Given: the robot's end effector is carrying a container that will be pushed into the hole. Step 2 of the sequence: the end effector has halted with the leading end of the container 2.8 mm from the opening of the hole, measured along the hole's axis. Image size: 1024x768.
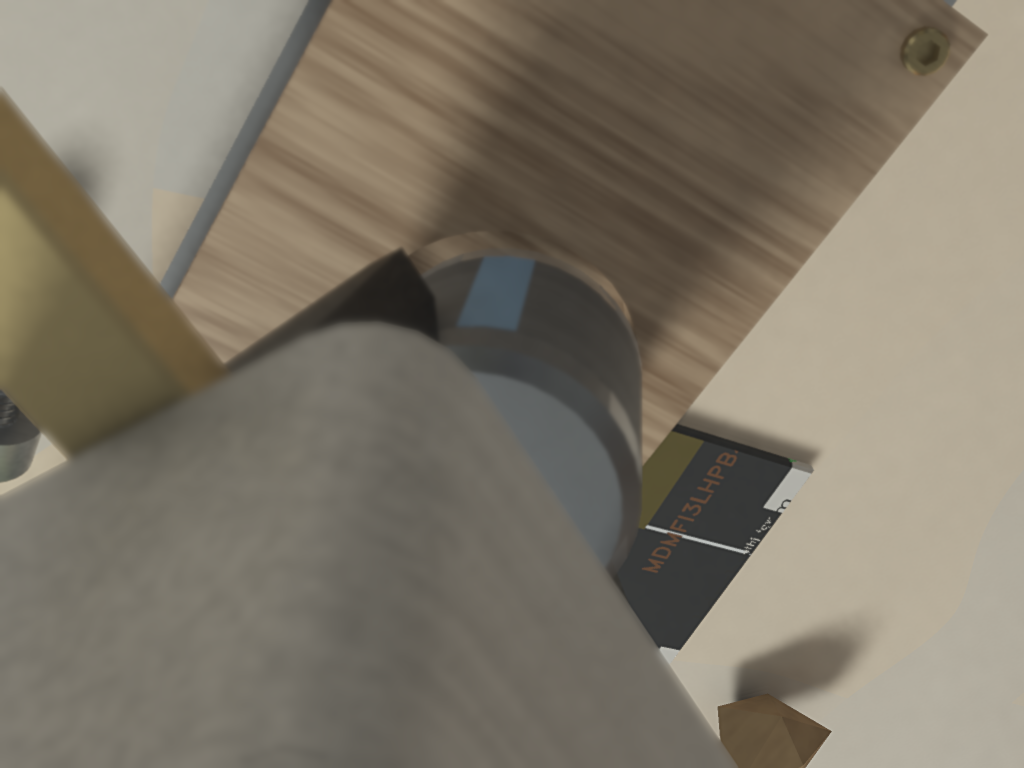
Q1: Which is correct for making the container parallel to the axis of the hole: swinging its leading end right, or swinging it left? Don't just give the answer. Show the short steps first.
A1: Leading end at (509, 369)
10 mm back along its center line: (500, 402)
If it were straight, that would be at (513, 407)
The difference has a component of 12.2 px left
At about 8.05 px/mm, that's 12.2 / 8.05 = 1.5 mm
Its tail end leans asin(1.5 / 10) = 9° that way, so its leading end points right
Final answer: Left
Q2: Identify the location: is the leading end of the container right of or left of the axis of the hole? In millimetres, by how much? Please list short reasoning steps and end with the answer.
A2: Leading end at (509, 369), hole at (492, 368)
Gap along the axis ≈ 2.8 mm
Pushed straight in, it lands at (508, 359)
Its miss has a component of 16.9 px right
Scale that way ≈ 7.43 px/mm
Offset = 16.9 / 7.43 = 2.3 mm
Final answer: Right, 2.3 mm
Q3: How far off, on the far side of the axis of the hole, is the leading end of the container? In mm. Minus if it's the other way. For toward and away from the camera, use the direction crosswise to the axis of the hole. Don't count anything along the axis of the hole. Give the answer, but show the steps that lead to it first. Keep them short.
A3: Leading end at (509, 369), hole at (492, 368)
Gap along the axis ≈ 2.8 mm
Pushed straight in, it lands at (508, 359)
Its miss has a component of 7.7 px towards the camera
Scale that way ≈ 6.55 px/mm
Offset = 7.7 / 6.55 = 1.2 mm
Final answer: -1.2
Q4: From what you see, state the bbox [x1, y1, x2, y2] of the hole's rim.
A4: [345, 231, 638, 489]
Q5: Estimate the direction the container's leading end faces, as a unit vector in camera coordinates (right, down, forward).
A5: [0.11, -0.42, 0.90]
